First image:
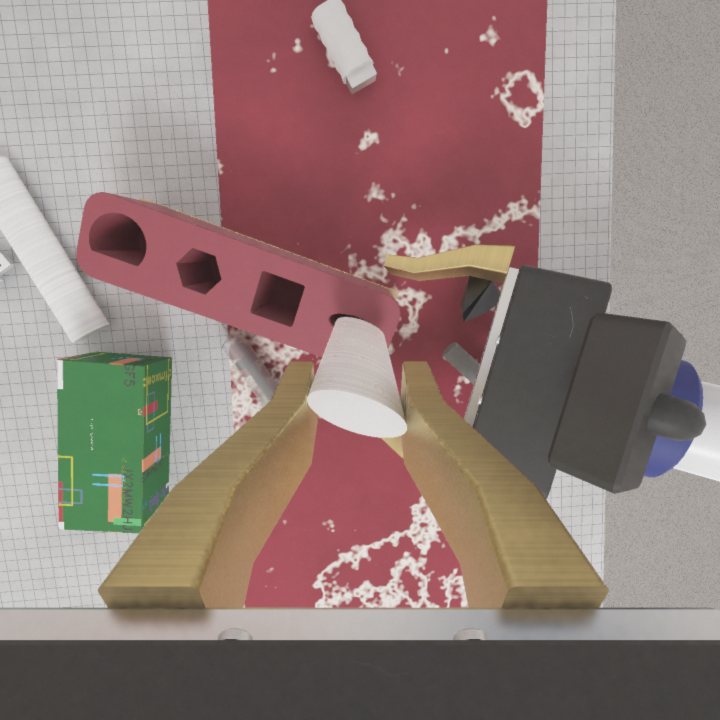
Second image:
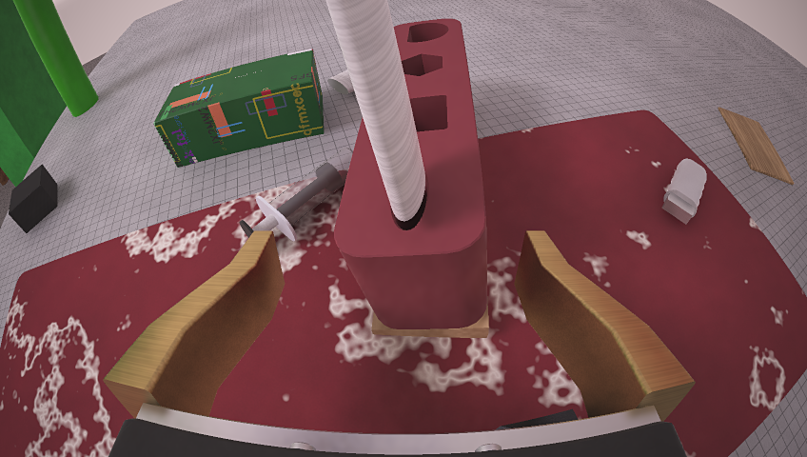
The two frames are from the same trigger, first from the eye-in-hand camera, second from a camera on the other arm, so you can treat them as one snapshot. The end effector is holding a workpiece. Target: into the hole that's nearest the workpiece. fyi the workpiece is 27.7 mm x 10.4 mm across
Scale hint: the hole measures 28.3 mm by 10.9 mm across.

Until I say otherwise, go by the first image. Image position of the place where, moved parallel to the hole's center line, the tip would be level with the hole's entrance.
[360, 326]
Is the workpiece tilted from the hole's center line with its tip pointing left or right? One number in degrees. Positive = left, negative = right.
0
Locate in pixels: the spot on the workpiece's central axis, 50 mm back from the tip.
[359, 351]
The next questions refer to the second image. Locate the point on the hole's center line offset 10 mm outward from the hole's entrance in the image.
[403, 170]
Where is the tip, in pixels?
[407, 184]
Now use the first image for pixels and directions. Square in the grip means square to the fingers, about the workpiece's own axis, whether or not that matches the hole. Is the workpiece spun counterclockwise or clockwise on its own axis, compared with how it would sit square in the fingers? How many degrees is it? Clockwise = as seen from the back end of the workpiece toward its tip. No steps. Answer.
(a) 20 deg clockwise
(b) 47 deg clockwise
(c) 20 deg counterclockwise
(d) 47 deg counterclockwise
a
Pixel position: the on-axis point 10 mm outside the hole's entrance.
[352, 329]
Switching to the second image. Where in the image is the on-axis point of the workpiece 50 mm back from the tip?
[365, 21]
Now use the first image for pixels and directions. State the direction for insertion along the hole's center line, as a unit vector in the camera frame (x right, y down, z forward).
[0.00, -0.25, 0.97]
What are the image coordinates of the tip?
[360, 329]
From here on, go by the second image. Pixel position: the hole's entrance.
[409, 193]
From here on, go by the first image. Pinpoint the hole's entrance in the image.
[353, 326]
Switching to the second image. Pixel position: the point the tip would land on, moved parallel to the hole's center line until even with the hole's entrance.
[412, 202]
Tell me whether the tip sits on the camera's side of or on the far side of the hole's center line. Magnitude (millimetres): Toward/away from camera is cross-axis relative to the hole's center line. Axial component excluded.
Camera's side, 4.1 mm
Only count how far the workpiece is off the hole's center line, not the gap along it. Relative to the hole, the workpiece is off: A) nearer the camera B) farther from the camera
A
